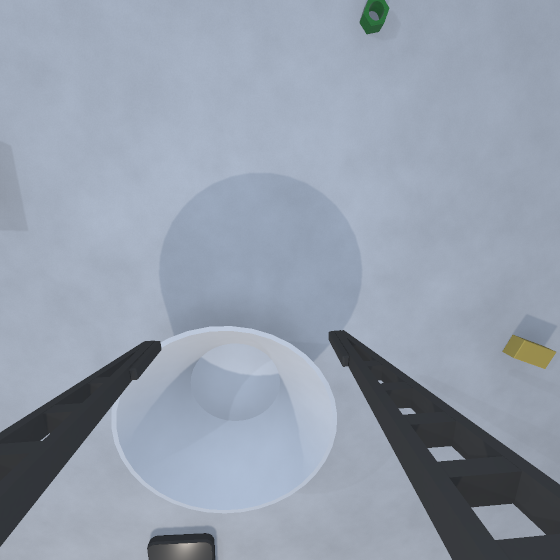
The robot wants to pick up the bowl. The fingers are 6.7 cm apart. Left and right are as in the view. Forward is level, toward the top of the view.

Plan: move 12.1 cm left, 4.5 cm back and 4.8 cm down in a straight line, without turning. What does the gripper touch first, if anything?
Nothing
